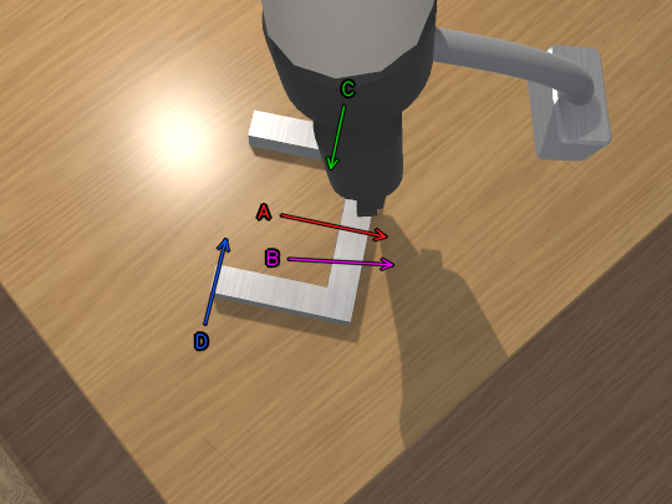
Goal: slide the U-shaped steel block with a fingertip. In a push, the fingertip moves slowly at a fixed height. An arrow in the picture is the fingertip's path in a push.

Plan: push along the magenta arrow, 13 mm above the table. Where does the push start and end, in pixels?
From (288, 259) to (391, 264)

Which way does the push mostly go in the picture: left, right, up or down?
right

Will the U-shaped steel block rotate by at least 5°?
Yes.
